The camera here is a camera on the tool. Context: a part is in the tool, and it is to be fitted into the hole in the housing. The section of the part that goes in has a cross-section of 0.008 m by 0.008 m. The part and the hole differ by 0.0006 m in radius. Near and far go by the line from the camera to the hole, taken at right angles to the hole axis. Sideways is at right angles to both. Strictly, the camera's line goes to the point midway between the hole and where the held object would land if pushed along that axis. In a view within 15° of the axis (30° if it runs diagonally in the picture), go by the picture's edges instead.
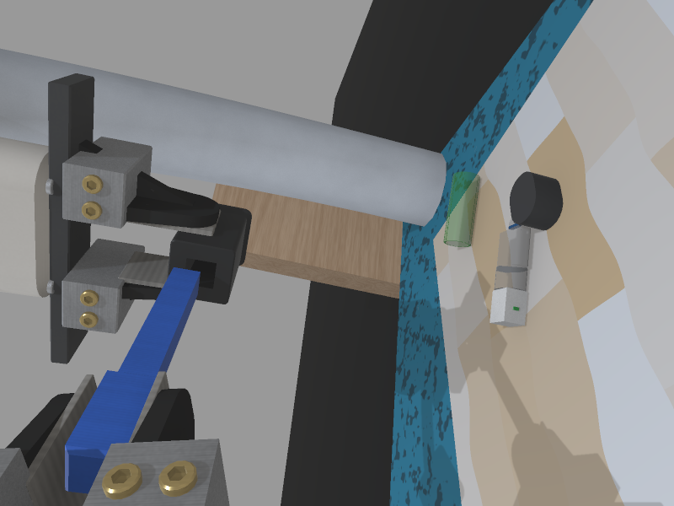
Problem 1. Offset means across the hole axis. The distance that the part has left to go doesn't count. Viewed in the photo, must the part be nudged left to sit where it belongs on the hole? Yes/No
No
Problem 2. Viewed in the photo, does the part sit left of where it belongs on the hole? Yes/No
Yes
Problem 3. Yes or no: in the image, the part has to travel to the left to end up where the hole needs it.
No
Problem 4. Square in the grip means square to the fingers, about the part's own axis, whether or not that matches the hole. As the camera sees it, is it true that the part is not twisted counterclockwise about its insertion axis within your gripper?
Yes
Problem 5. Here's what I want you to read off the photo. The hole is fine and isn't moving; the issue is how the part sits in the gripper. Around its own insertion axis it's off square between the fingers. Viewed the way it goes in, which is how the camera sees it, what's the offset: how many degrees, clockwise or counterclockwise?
14 degrees clockwise
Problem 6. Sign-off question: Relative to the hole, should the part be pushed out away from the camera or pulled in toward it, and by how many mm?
In toward the camera, 2.6 mm
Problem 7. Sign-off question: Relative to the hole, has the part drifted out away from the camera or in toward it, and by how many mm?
Out away from the camera, 2.6 mm
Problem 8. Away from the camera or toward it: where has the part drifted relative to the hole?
Away from it
